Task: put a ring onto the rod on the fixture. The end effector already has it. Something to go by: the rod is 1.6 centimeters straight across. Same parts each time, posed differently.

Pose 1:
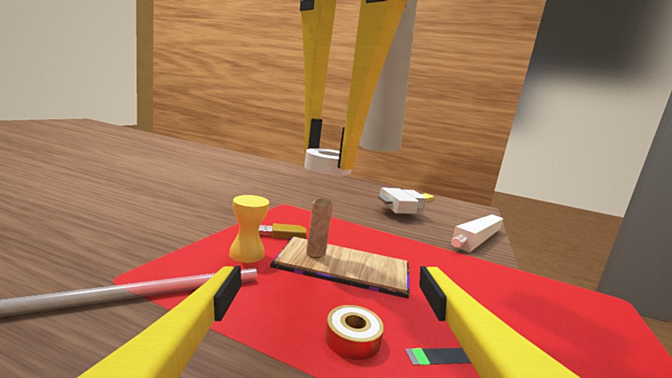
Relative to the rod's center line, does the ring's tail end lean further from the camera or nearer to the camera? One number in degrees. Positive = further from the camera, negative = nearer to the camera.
-0.1
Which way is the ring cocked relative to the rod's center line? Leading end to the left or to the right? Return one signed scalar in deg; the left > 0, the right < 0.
0.1
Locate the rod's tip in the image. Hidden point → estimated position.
[323, 201]

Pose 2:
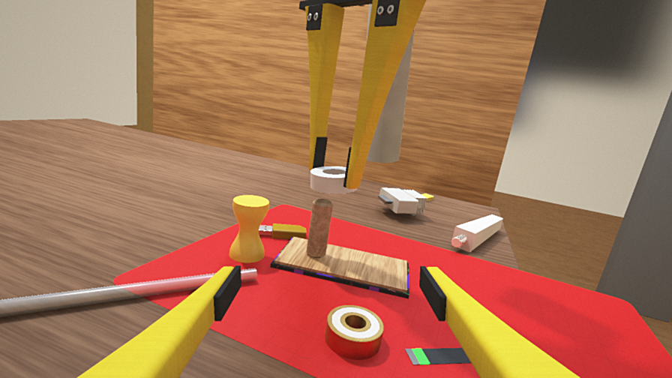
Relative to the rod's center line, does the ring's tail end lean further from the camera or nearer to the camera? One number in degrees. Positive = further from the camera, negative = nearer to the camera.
-1.3
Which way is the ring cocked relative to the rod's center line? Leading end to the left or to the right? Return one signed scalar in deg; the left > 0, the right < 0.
-6.5
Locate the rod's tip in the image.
[323, 201]

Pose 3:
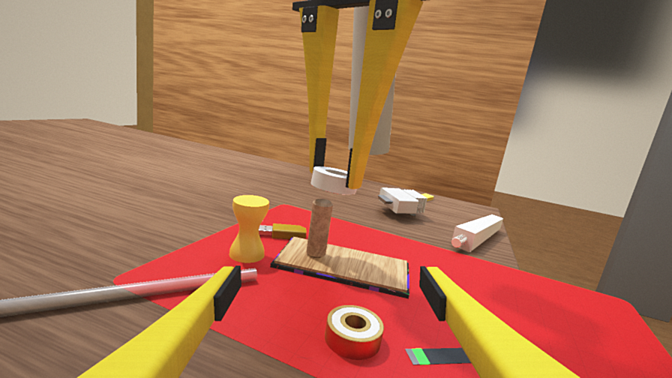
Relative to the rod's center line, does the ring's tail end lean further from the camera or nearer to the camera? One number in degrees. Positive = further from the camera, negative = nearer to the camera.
3.1
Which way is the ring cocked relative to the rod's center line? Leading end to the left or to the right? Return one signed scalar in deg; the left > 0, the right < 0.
3.9
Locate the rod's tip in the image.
[323, 201]

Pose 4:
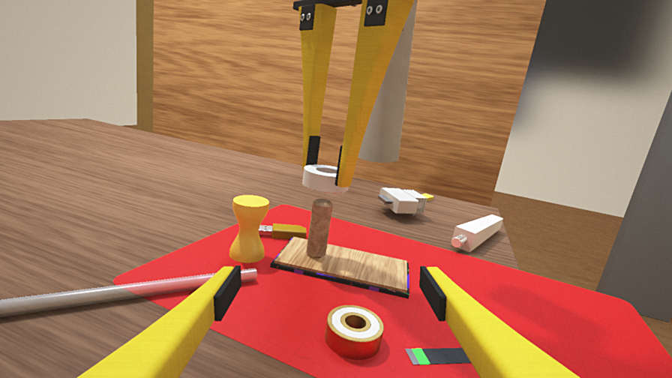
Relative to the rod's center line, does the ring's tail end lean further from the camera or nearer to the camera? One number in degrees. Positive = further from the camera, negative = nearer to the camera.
0.0
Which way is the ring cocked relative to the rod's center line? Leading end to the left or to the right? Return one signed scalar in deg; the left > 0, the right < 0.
0.0
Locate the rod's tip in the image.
[323, 201]

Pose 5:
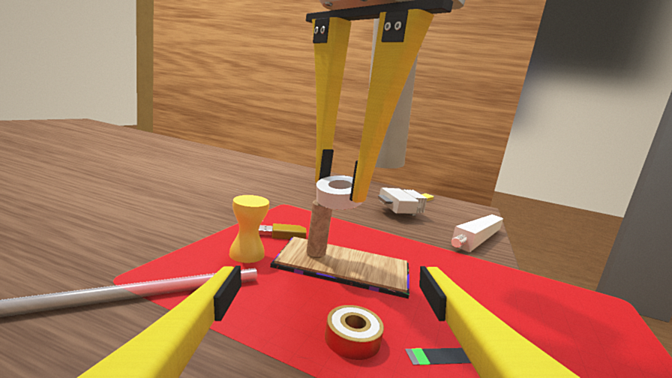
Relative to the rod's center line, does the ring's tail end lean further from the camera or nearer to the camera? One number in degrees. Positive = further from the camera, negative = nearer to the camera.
-8.4
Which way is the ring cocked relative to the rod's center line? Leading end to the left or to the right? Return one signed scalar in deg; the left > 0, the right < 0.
-7.0
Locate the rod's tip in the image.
[323, 201]

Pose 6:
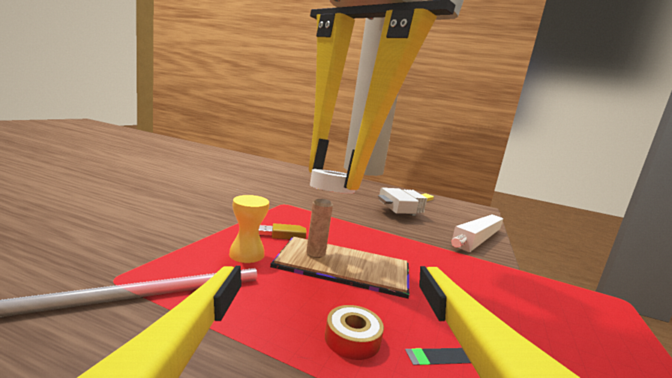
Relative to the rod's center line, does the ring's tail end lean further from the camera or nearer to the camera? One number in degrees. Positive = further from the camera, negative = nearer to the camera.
7.8
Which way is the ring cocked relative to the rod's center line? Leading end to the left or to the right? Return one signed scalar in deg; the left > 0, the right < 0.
0.9
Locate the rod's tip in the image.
[323, 201]

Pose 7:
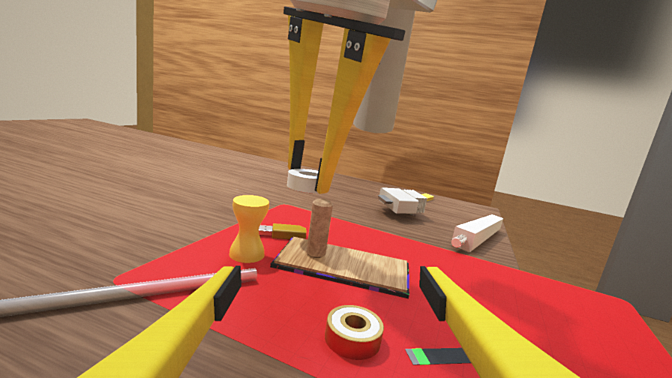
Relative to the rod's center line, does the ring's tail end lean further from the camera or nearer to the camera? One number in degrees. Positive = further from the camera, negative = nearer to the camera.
2.0
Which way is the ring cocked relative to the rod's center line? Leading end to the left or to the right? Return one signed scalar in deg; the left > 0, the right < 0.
-0.6
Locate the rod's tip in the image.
[323, 201]

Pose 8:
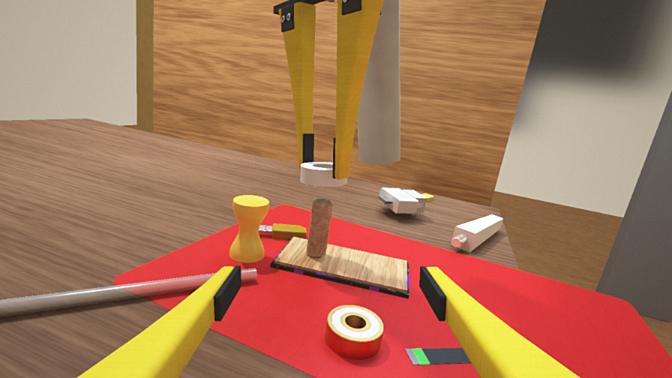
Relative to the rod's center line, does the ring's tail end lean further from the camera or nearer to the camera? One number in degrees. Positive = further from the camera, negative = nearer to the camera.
2.0
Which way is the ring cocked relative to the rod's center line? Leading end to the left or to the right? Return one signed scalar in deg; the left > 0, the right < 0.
-5.4
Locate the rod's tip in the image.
[323, 201]
